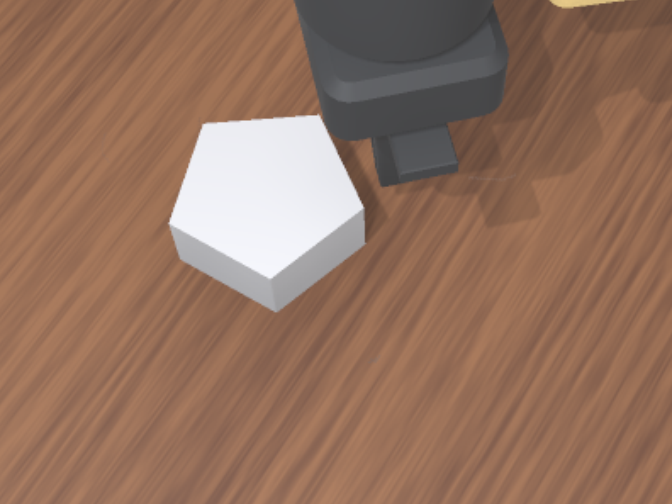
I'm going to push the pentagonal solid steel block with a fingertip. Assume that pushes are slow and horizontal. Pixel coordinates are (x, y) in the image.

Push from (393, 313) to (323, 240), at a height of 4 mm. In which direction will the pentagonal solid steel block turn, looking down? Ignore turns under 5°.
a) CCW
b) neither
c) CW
a
